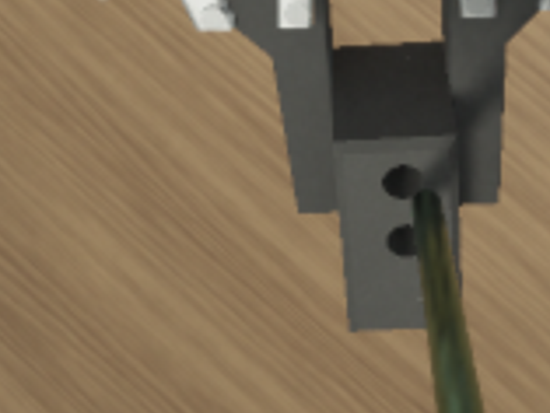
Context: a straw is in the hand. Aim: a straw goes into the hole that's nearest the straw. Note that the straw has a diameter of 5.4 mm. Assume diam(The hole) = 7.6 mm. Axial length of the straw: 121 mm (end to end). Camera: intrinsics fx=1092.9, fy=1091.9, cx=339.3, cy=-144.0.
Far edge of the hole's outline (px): (405, 199)
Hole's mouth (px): (403, 182)
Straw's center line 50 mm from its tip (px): (448, 336)
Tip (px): (426, 204)
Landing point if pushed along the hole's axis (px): (424, 181)
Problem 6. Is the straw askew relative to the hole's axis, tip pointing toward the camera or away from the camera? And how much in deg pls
Away, 22°
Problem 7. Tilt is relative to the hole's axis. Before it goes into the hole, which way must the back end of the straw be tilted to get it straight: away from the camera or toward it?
The back end must be tilted 22° away from the camera.
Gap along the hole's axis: 6.1 mm
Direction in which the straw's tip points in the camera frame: [0.02, -0.02, 1.00]
